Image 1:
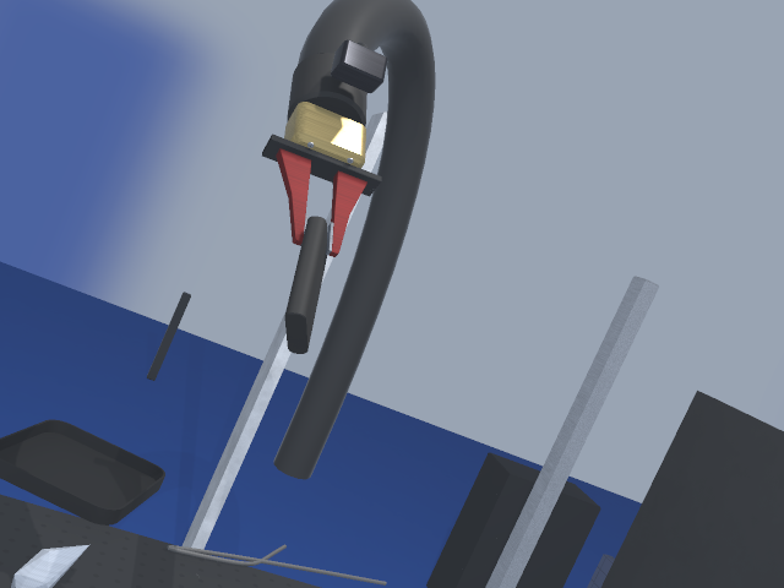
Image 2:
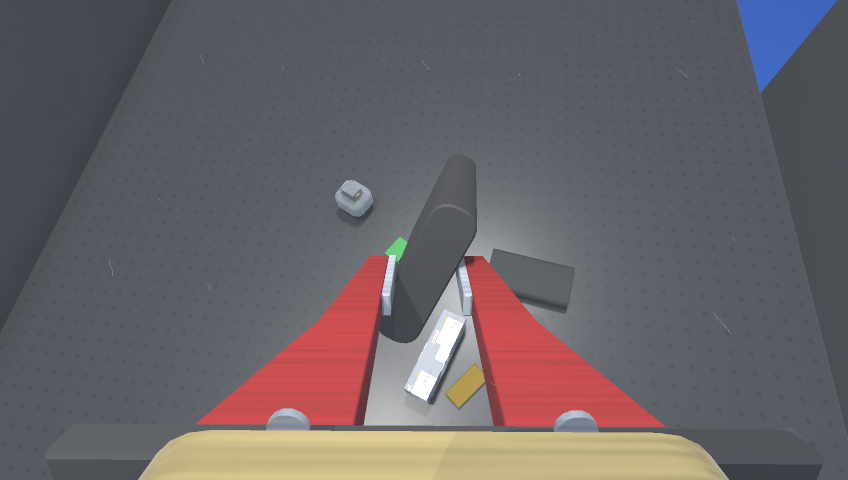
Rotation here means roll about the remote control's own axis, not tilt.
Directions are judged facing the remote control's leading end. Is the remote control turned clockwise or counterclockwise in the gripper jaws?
Counterclockwise
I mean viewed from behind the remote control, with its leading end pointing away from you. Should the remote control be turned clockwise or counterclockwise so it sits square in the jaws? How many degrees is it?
26° counterclockwise
